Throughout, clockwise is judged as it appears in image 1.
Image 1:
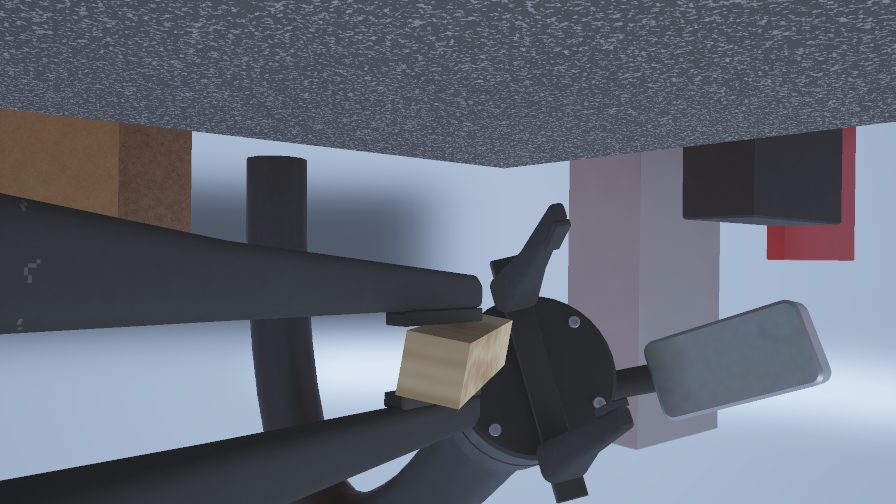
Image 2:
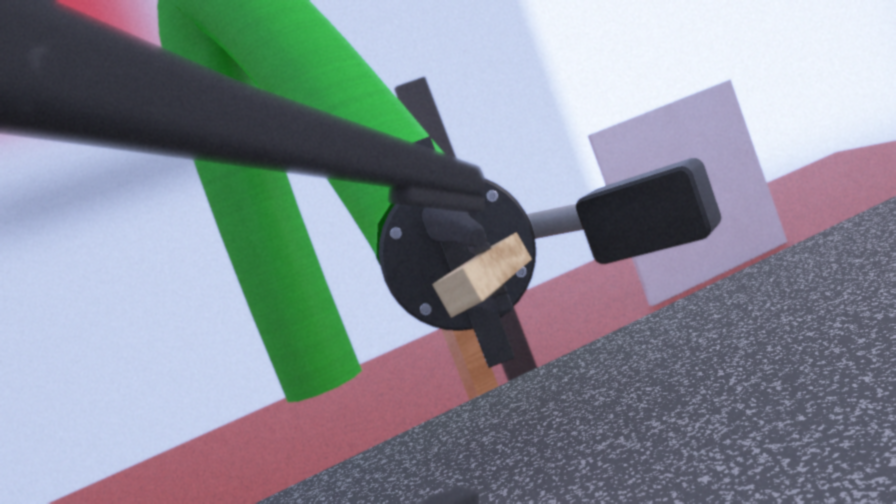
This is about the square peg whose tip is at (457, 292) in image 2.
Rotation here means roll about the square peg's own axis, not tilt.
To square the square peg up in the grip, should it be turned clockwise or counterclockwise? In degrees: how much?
9° counterclockwise

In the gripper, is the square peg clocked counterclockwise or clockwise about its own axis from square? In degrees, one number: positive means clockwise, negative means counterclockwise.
9
